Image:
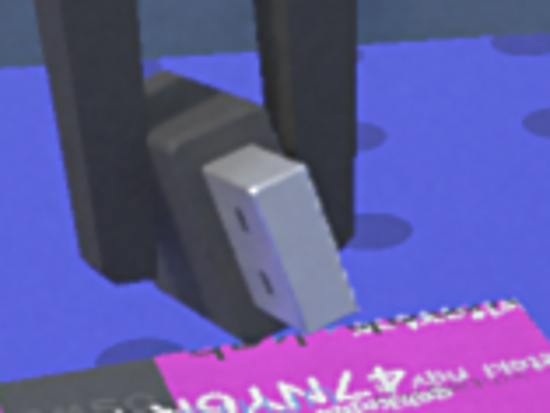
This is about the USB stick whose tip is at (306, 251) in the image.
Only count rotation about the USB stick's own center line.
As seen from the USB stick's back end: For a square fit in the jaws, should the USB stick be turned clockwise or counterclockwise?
counterclockwise
